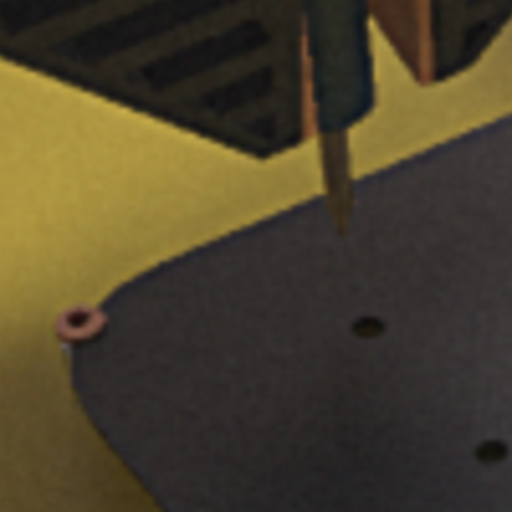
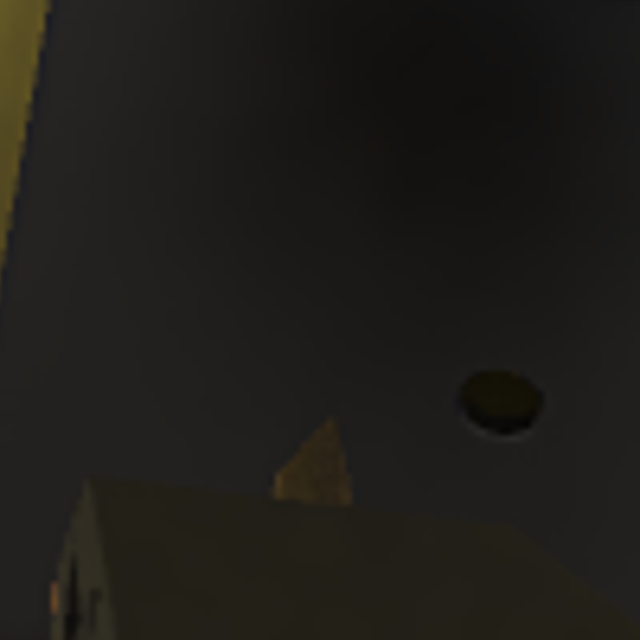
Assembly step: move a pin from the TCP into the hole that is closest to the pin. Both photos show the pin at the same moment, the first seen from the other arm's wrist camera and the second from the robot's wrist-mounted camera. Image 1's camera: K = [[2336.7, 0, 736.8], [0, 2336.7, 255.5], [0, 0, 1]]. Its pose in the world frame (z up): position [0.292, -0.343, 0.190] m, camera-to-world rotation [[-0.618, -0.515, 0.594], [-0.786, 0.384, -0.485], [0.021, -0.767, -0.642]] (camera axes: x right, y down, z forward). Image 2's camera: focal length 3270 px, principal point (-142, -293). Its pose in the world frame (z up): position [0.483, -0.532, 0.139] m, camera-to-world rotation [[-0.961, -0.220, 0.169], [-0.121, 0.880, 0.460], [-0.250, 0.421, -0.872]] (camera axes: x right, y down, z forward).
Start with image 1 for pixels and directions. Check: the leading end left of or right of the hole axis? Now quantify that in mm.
Left, 1.7 mm

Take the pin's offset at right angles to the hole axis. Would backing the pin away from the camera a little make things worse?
Yes

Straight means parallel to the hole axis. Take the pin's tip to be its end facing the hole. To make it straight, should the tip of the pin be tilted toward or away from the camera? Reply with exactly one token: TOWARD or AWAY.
AWAY

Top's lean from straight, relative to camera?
2° away from the camera.
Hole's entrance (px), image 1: (368, 325)
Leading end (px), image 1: (343, 237)
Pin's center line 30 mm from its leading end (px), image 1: (319, 13)
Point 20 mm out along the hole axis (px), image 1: (353, 188)
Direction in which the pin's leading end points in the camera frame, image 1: [-0.02, 0.79, 0.61]
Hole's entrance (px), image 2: (500, 406)
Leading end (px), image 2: (330, 423)
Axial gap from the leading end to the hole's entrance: 7.1 mm
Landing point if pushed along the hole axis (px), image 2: (349, 331)
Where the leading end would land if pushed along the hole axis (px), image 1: (348, 284)
